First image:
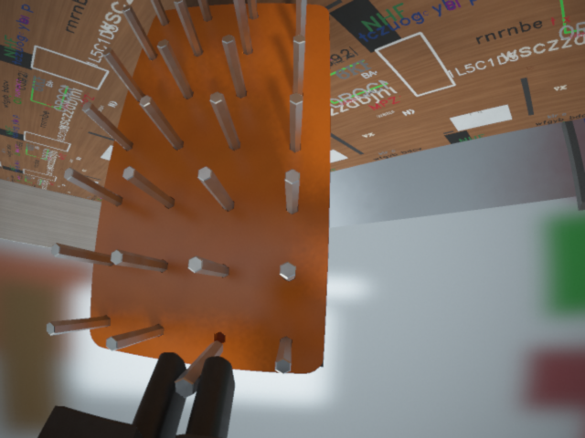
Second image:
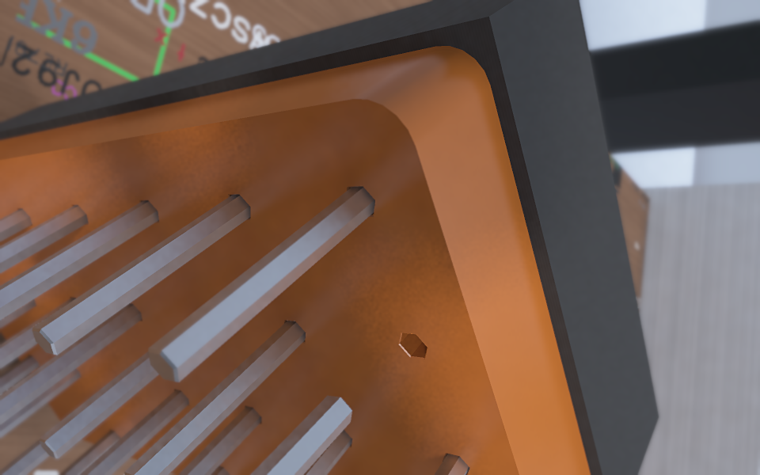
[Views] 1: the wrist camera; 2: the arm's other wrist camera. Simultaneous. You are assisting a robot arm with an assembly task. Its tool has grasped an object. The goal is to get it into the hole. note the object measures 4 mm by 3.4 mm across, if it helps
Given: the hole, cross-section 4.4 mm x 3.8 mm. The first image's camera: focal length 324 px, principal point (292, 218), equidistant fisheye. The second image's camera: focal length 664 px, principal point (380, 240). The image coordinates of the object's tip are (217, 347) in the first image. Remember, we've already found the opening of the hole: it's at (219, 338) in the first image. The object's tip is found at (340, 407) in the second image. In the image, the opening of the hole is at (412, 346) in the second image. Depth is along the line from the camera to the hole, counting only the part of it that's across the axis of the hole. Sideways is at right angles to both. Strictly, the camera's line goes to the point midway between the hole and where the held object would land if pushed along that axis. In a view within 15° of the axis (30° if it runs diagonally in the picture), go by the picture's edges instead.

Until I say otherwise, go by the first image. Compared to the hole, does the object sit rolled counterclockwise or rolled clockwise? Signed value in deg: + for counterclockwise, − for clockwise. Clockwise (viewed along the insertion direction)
3
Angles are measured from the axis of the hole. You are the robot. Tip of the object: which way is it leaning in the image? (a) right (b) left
b
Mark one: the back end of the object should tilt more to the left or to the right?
left
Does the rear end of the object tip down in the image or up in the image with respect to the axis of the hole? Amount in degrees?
1° down
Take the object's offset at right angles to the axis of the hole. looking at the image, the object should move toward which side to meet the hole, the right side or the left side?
the left side
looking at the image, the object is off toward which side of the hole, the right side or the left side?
the right side
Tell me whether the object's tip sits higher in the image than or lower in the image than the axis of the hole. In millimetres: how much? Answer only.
0.2 mm lower
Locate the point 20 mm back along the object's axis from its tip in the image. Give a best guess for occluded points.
(202, 365)
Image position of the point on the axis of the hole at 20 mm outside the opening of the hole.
(202, 349)
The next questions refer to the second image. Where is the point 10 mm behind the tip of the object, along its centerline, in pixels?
(283, 467)
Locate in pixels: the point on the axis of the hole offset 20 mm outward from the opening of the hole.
(322, 456)
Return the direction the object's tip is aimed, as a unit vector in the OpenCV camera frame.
[0.54, -0.44, 0.71]
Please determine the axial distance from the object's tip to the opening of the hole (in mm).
15.0
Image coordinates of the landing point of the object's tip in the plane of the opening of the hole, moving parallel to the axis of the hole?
(407, 329)
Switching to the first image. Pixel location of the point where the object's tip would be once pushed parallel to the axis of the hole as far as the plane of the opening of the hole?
(227, 338)
